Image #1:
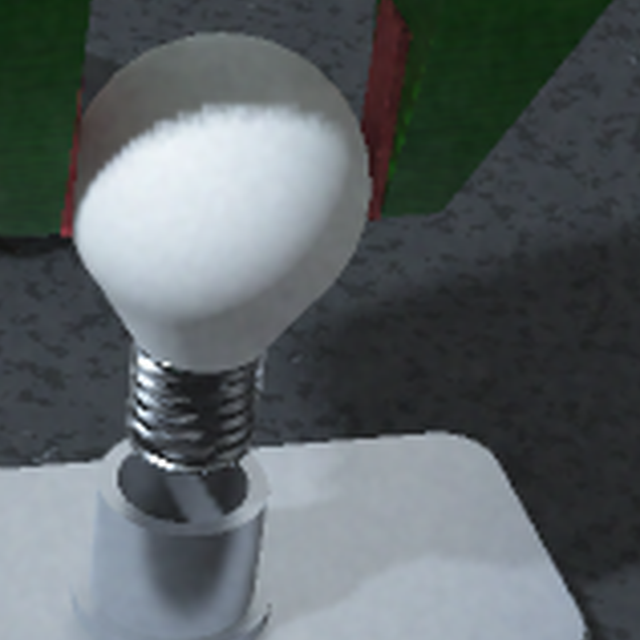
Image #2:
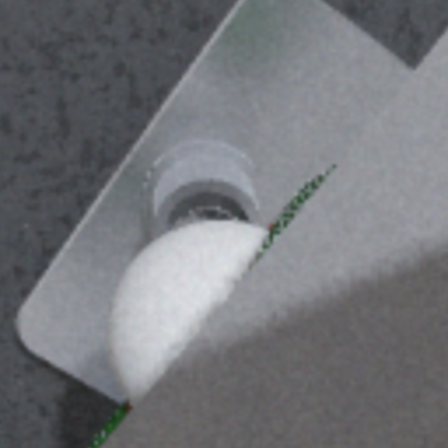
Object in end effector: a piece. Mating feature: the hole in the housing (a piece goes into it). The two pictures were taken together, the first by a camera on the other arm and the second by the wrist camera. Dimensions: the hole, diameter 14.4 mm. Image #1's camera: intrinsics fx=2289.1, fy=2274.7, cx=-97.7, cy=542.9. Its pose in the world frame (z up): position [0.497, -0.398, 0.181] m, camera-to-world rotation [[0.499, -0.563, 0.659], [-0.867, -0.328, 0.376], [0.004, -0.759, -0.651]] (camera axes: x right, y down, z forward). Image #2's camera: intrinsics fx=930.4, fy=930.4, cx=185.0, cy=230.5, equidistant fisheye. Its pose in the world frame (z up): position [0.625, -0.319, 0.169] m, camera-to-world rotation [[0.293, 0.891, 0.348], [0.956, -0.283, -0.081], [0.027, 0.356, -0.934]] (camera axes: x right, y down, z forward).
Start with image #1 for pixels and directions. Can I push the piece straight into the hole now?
Yes. It's lined up and straight, so slide it straight in.
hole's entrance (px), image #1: (182, 481)
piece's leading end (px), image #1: (188, 437)
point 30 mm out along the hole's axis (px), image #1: (207, 251)
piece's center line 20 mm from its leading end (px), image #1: (205, 284)
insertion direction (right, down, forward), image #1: [0.00, 0.76, 0.65]
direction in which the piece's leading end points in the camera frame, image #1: [0.00, 0.76, 0.66]
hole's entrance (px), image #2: (207, 232)
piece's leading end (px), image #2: (208, 245)
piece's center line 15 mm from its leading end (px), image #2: (213, 283)
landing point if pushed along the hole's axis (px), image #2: (206, 232)
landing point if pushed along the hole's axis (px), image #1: (184, 481)
